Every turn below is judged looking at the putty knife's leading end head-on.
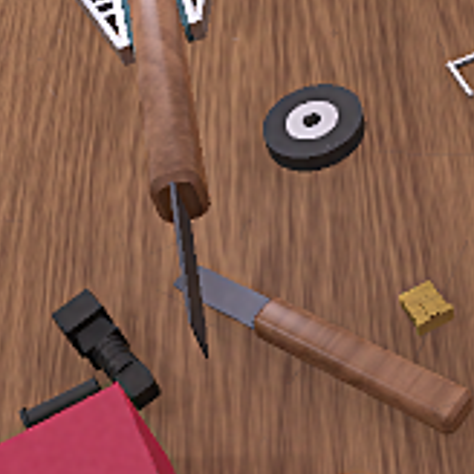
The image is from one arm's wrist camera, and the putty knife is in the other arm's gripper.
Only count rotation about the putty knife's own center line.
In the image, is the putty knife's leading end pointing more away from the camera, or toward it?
Toward
